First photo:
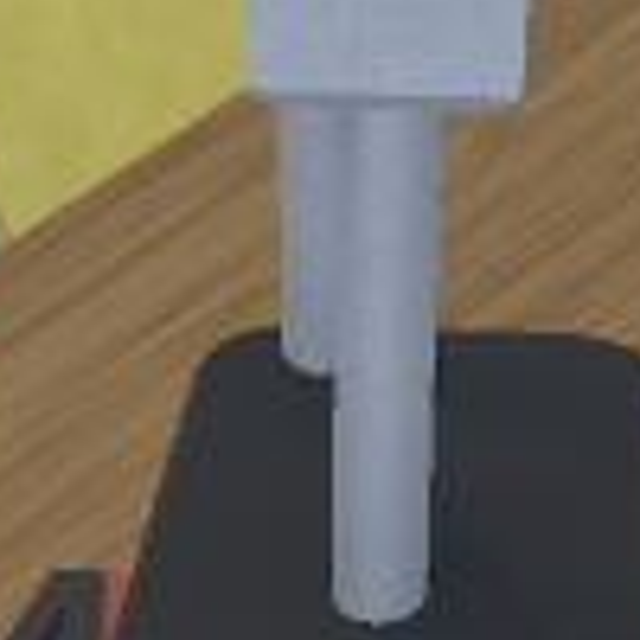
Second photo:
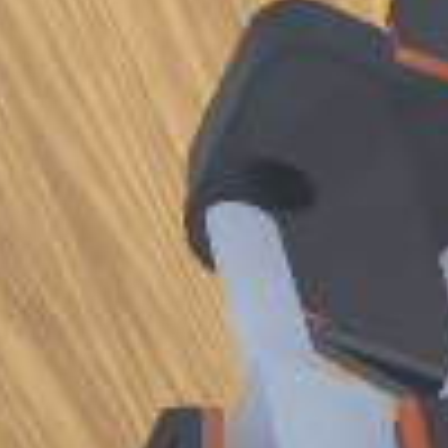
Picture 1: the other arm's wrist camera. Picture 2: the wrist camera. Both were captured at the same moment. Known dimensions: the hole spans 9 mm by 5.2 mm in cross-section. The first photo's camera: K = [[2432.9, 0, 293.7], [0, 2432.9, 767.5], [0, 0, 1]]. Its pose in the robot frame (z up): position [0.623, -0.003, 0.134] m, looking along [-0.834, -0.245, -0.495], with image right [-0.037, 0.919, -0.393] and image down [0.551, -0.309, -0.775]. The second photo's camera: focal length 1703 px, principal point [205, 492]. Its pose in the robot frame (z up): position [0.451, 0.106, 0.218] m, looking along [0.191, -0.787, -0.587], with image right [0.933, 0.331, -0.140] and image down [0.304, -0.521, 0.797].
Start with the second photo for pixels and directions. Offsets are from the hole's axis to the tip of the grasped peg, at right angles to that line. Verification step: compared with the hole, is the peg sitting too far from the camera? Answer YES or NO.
YES

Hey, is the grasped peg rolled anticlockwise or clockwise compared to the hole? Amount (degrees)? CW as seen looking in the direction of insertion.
3.1° anticlockwise

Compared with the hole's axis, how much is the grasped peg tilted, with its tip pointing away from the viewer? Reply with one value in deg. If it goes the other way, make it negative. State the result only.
-2.3

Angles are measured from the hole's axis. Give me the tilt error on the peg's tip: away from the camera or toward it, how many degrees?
Toward the camera, 2.3°

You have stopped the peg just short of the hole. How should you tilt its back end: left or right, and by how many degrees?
Left, 4.8°

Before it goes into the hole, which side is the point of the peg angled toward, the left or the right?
It's angled toward the left.
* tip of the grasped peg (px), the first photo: [320, 338]
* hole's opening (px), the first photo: [406, 376]
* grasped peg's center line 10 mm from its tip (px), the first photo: [321, 188]
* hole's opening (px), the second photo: [279, 185]
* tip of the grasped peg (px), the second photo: [241, 224]
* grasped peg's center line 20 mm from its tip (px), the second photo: [262, 304]
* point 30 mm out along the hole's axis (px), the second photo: [290, 299]
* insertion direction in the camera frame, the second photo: [0.00, -0.53, 0.85]
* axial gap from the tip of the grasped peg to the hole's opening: 1.4 mm
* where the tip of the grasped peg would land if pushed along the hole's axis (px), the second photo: [241, 219]
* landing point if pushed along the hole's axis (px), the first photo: [320, 359]

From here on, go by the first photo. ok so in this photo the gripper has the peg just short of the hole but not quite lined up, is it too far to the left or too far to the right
too far to the left

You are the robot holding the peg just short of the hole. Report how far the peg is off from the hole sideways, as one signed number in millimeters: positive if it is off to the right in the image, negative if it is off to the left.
-5.3 mm
